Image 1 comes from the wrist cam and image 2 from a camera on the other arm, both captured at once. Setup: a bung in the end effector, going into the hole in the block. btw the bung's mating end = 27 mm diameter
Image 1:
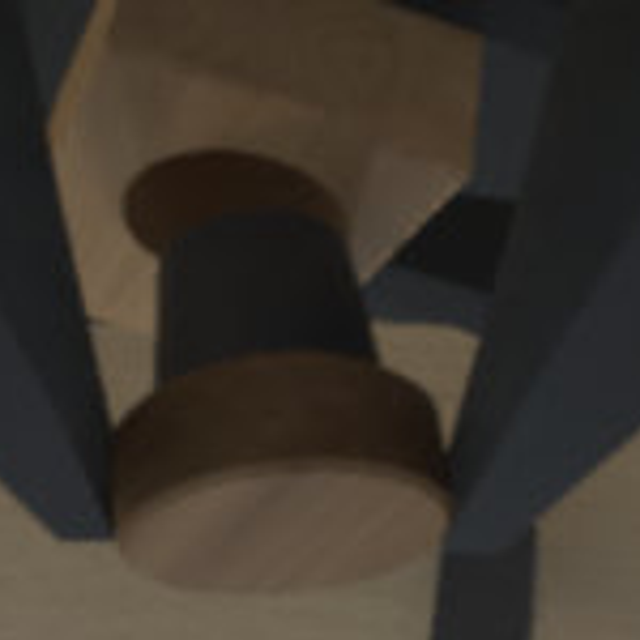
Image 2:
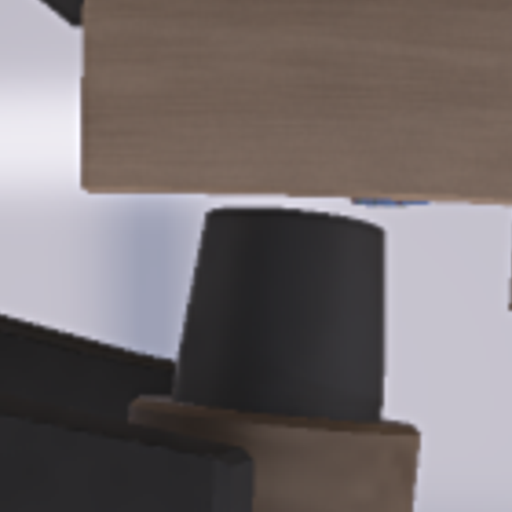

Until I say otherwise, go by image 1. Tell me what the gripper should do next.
Swing the bung's back end 14° left, pivoting on its leading end. Shift the bung 3 mm left and 3 mm toward the camera. Then guide it straight in.
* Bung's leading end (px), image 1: [254, 265]
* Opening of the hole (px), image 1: [233, 221]
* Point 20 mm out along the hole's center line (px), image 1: [208, 349]
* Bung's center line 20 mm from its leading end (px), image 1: [270, 399]
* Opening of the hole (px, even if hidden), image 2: [282, 190]
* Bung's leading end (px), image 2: [295, 223]
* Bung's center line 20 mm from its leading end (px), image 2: [280, 376]
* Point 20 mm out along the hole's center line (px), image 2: [278, 336]
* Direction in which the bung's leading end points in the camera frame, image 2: [0.10, -0.99, -0.03]
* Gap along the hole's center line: 4 mm
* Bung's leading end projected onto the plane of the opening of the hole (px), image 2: [296, 191]
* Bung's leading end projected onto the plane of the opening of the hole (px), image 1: [258, 240]
